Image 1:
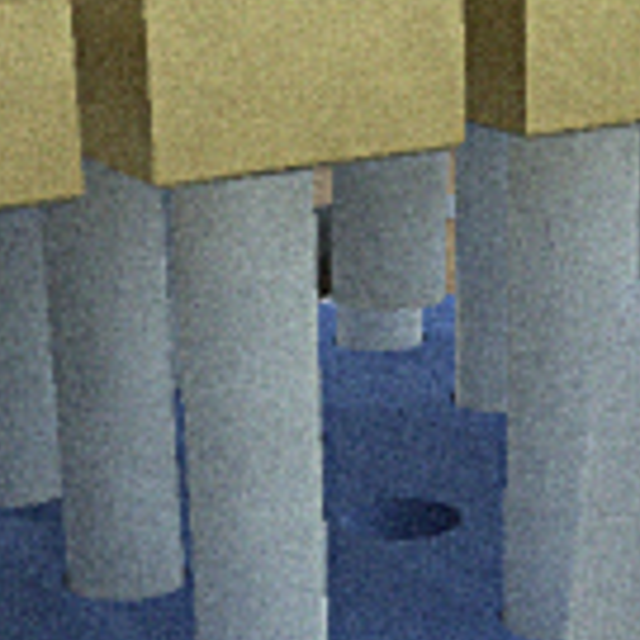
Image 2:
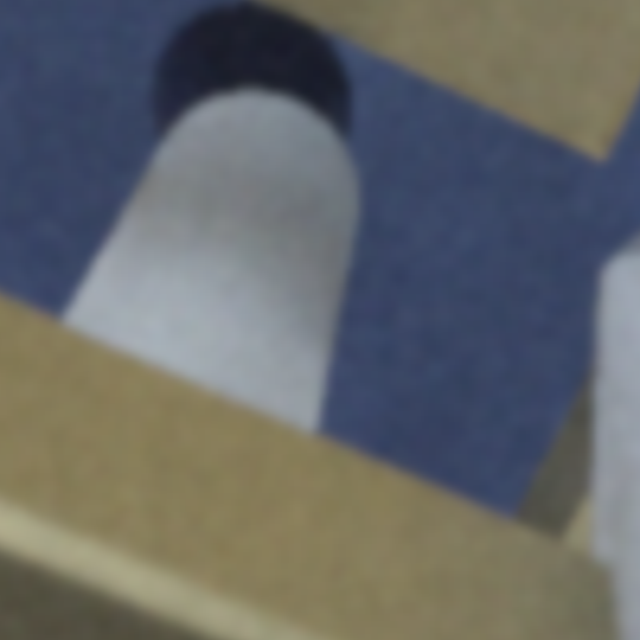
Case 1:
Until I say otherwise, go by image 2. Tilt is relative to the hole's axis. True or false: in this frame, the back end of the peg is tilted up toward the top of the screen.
True
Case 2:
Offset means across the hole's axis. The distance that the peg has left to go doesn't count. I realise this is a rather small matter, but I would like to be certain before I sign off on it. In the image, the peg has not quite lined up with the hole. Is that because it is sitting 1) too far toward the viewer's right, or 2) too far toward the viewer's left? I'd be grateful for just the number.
1
